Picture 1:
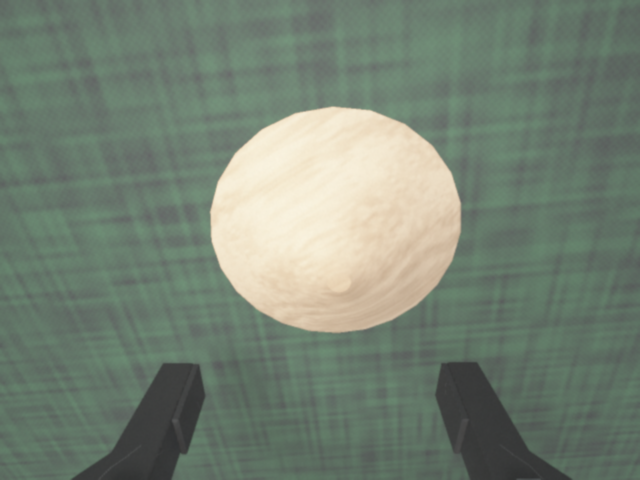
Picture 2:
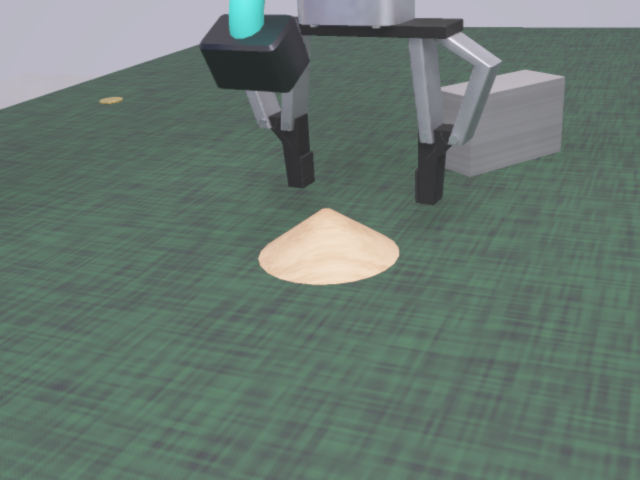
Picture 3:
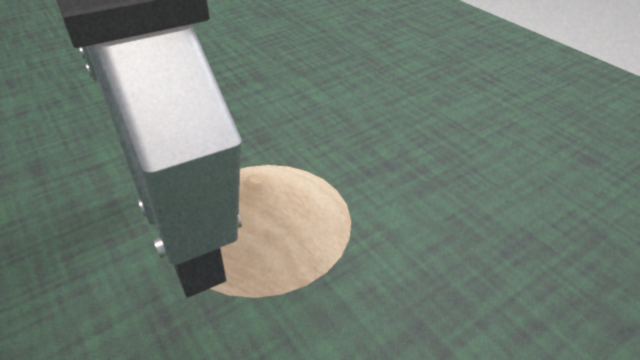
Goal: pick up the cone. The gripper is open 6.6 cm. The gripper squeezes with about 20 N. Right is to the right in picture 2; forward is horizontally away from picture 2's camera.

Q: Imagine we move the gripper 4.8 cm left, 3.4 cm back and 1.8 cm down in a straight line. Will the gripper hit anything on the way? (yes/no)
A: yes
